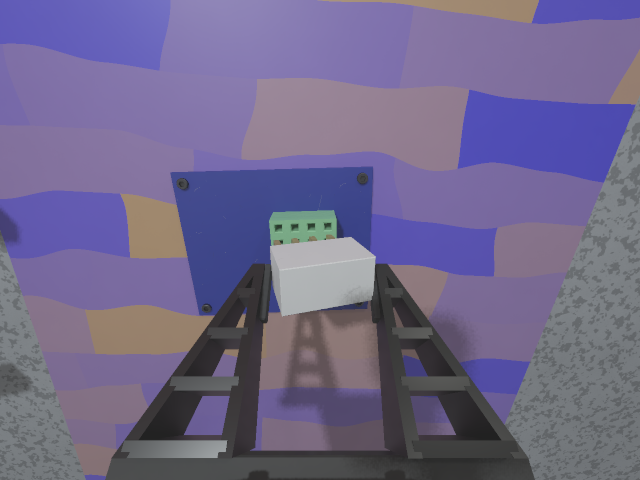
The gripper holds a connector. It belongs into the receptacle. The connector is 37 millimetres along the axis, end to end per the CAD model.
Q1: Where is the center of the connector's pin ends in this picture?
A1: [303, 248]

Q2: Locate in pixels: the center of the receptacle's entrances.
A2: [303, 235]

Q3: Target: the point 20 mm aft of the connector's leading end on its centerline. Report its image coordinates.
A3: [315, 266]

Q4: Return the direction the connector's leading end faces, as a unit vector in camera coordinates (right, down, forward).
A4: [-0.29, -0.32, 0.90]

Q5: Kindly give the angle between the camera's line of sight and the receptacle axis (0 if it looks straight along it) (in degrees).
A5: 20°

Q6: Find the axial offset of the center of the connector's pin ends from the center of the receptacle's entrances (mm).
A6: 13 mm

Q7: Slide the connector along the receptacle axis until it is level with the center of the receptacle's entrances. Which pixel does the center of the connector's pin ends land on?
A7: [303, 238]

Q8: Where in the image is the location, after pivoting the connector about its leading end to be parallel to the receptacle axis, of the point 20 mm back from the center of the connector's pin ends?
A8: [302, 267]

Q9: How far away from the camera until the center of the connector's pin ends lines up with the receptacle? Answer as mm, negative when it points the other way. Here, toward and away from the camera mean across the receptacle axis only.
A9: -2

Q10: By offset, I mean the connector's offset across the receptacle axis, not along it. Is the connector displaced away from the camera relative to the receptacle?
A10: Yes

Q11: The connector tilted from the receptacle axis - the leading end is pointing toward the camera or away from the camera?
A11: away

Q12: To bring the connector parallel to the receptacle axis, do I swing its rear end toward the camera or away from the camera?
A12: away

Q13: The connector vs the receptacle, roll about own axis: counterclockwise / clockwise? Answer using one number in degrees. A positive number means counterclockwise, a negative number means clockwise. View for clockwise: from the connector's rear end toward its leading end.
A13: -1
